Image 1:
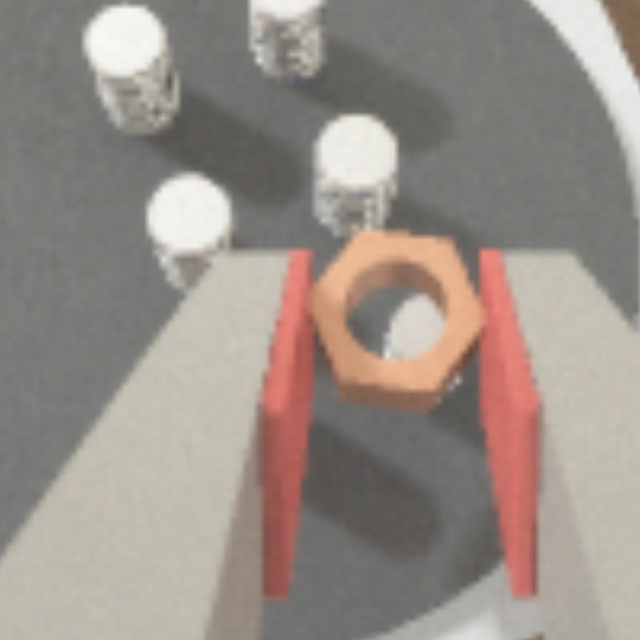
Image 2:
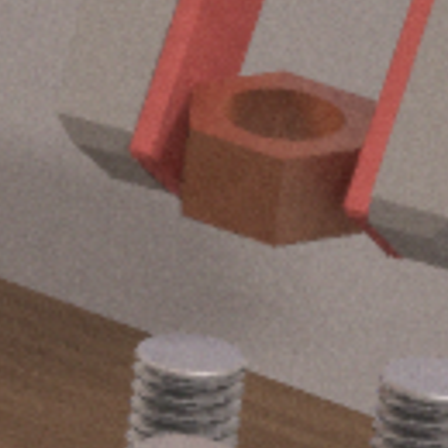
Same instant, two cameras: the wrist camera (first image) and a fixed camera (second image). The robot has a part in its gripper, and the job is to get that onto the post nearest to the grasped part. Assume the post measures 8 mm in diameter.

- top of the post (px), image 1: (432, 334)
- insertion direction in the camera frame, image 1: [-0.04, 0.37, 0.93]
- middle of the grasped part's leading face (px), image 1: (395, 333)

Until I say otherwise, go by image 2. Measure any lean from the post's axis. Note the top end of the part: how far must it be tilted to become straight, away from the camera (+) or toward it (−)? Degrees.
6°
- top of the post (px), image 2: (191, 352)
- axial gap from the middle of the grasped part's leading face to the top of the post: 11.4 mm
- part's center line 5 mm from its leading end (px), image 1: (395, 315)
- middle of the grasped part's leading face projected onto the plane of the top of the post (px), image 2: (256, 355)
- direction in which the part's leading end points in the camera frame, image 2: [-0.06, 0.89, 0.45]
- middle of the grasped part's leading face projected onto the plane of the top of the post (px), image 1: (389, 359)
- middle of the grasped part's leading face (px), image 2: (273, 203)
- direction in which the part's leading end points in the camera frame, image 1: [0.00, 0.45, 0.89]
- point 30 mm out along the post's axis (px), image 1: (460, 250)
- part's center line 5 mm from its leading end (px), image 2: (280, 137)

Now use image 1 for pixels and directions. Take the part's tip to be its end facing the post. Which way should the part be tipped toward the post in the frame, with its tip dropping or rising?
rising

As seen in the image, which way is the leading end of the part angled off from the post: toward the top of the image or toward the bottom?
bottom
